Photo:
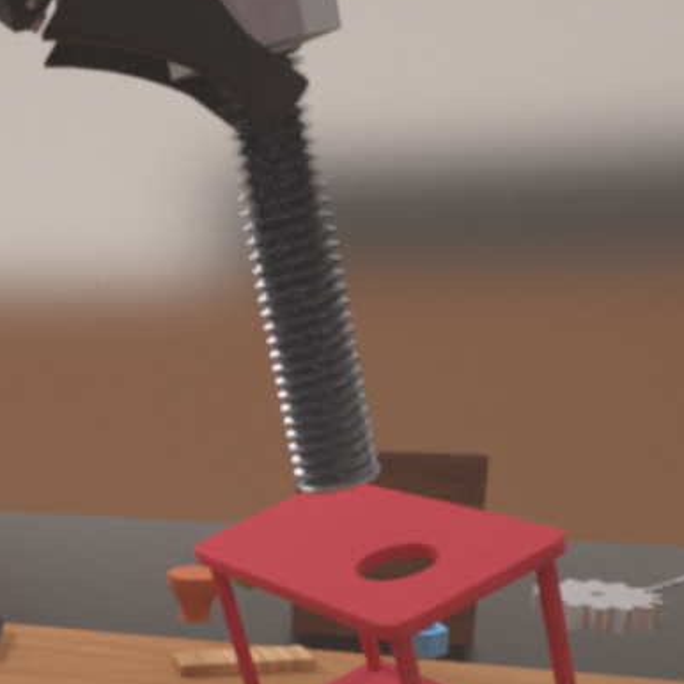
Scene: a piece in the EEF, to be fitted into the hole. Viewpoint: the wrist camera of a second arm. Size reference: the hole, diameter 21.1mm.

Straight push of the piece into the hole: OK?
Not yet. Swing the piece's rear end 2° to the left and 3° toward the viewer, pivoting on its tip. Shift the piece 0.90 cm to the right and 1.34 cm away from the viewer. Then push it straight in.
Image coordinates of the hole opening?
(396, 561)
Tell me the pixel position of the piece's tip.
(338, 480)
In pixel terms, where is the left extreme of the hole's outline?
(355, 570)
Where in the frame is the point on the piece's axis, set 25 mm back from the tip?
(319, 378)
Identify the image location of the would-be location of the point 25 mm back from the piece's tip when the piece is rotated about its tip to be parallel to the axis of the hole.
(315, 381)
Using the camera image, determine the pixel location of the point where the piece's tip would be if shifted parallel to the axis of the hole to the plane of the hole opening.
(365, 591)
